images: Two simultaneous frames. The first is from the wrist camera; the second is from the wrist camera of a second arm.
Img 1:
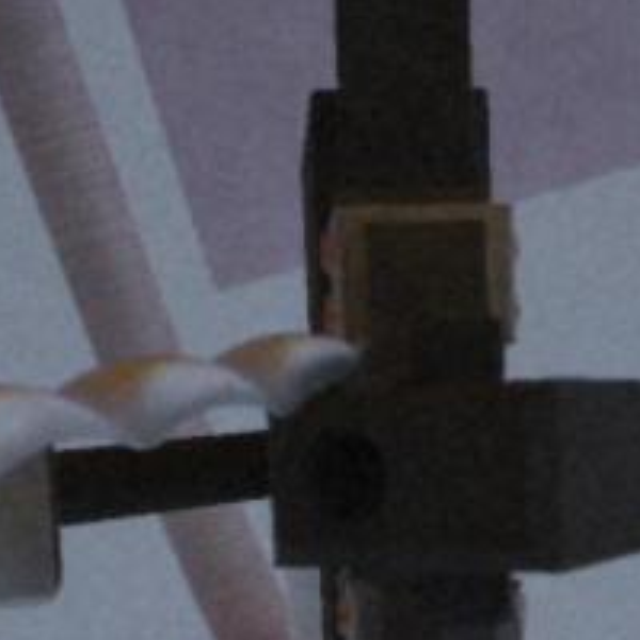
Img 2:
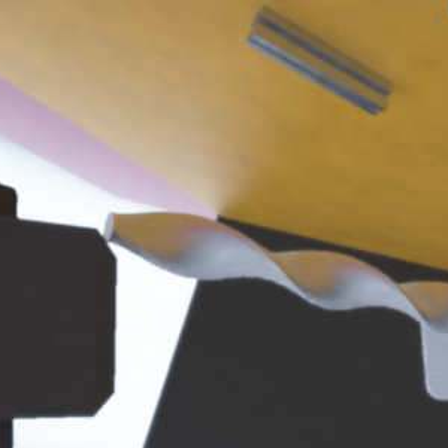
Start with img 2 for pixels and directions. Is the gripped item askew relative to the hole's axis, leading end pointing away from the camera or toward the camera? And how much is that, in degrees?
away, 3°

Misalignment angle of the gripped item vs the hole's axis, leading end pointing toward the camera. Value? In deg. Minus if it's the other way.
-3

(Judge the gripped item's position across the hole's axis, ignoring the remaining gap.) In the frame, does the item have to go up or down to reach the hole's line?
It has to go down in the frame.
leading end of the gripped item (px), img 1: (329, 365)
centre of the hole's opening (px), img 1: (341, 477)
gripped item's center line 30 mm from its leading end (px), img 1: (127, 405)
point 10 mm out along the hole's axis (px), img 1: (285, 482)
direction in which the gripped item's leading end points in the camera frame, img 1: [0.51, -0.27, 0.82]
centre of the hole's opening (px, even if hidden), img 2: (101, 326)
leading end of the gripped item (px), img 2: (108, 226)
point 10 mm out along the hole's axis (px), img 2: (190, 330)
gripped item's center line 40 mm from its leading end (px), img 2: (401, 298)
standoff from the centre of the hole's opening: 0.4 mm
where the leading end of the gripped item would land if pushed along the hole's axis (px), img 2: (104, 226)
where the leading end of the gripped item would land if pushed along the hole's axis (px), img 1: (331, 365)

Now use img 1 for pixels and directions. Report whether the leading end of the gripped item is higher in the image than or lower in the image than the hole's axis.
higher
